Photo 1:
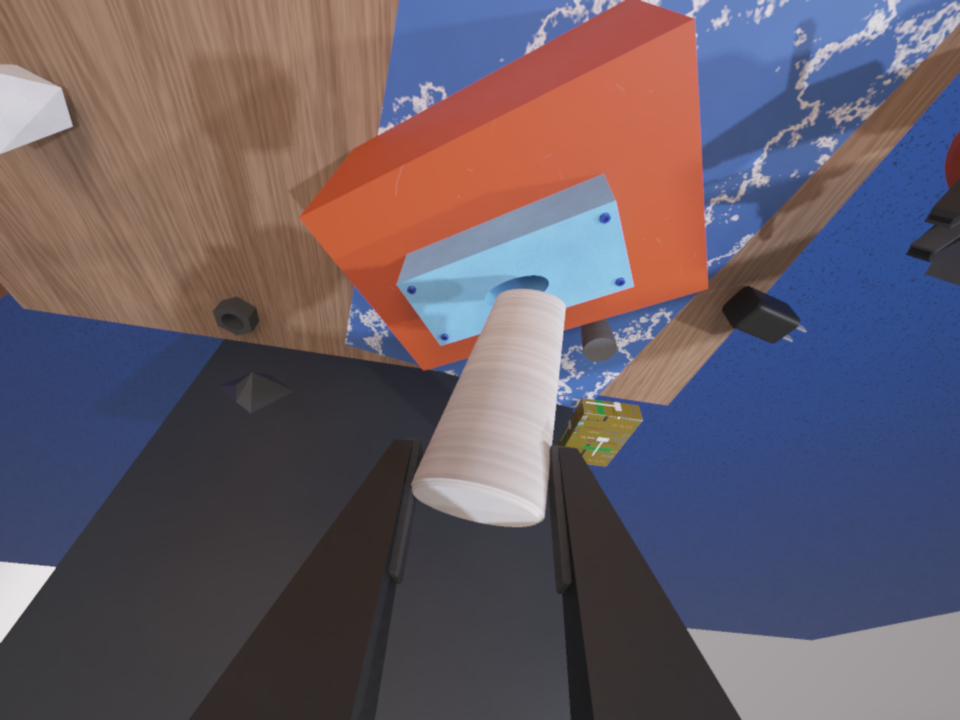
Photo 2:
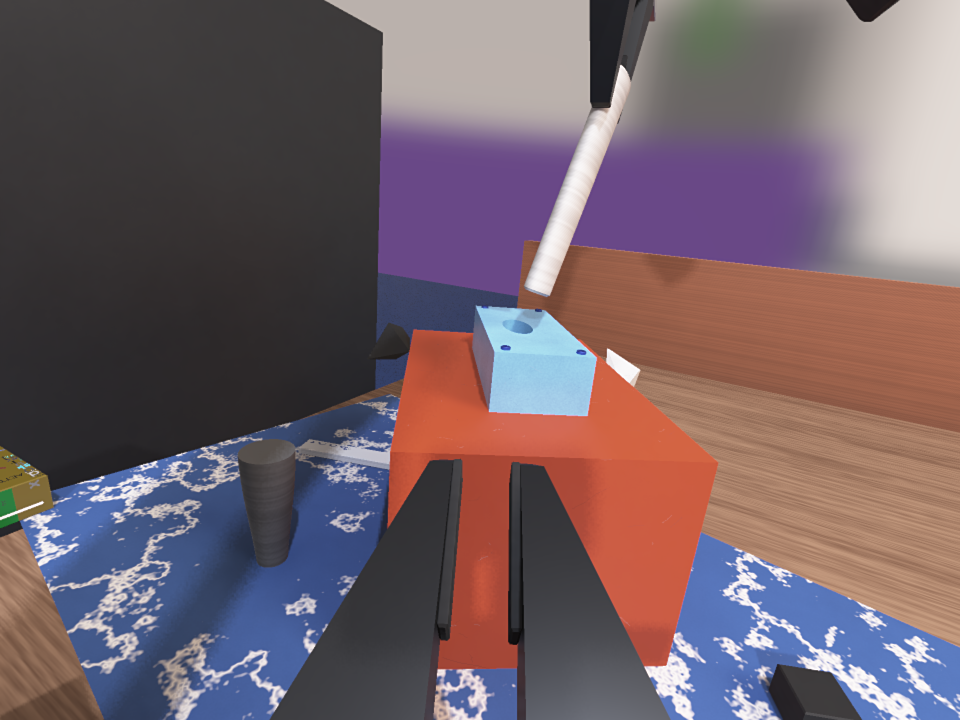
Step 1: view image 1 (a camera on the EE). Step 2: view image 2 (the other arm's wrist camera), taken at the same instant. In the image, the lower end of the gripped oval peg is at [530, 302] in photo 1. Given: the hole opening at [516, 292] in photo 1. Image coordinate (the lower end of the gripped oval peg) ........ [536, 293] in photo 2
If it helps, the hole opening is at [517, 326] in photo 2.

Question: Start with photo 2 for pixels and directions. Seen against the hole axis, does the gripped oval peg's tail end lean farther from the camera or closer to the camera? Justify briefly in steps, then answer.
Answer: If it were straight, the gripped oval peg would be seen about 82° from end-on
It's seen about 89° from end-on
Its tail end leans 89 - 82 = 7° farther from the camera, so its tip points closer to the camera
Answer: Farther

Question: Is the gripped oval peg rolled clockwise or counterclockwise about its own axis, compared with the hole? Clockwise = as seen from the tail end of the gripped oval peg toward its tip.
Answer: Clockwise

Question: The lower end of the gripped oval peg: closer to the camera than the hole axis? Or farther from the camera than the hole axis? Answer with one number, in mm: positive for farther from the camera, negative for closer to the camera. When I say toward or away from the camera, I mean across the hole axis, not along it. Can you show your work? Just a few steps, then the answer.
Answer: Photo 2: tip at [536, 293], hole at [517, 326]
Photo 1: tip at [530, 302], hole at [516, 292]
Let g be the gap along the axis, d the offset away from photo 2's camera, and s the offset to the right in photo 2
s ≈ 7.9 mm
In photo 2 it looks 18.0 mm out along the axis: 0.98 g + 0.21 d = 18.0
In photo 1 it looks 6.3 mm across the axis (right is positive): -0.99 d - 0.14 s = 6.3
Solving: g = 20.0 mm, d = -7.5 mm
Answer: -7.5

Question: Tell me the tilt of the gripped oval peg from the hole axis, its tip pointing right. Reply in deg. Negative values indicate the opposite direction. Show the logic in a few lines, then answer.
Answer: Tip at [536, 293]
50 mm back along its center line: [573, 197]
If it were straight, that would be at [548, 190]
The difference has a component of 25.8 px right
At about 2.06 px/mm, that's 25.8 / 2.06 = 12.5 mm
Its tail end leans asin(12.5 / 50) = 14° that way, so its tip points left
Answer: -14

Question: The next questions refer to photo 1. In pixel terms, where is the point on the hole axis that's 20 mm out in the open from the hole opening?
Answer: [516, 318]

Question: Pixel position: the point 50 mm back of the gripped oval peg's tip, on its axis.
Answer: [513, 363]

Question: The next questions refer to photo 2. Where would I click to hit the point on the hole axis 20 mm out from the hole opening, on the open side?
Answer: [521, 289]

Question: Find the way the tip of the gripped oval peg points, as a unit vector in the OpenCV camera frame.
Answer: [-0.34, 0.92, 0.18]

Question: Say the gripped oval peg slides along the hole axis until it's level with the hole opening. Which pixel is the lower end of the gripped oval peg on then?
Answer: [531, 330]

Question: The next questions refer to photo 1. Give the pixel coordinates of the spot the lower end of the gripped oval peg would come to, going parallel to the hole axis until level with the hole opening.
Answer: [529, 276]

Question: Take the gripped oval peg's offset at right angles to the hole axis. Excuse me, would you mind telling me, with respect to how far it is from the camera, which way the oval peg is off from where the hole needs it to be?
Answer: Too near the camera

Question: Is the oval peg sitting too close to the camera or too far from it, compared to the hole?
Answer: Too close
